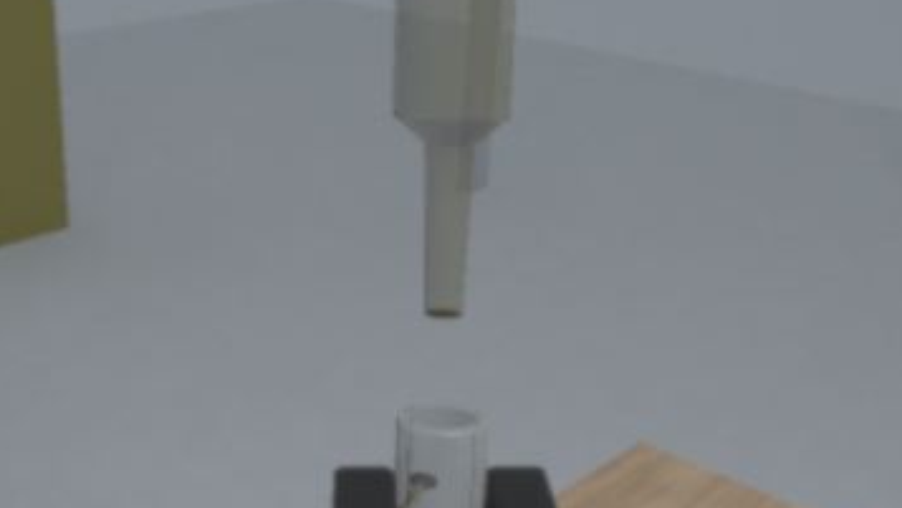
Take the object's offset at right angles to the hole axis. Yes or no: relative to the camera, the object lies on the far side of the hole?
Yes
